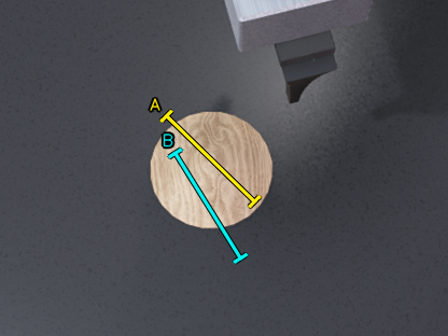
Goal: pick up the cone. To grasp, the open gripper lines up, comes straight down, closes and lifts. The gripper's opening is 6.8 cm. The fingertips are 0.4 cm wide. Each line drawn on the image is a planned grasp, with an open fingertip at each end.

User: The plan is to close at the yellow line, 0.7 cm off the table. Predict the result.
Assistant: It slips out of the fingers as they lift.
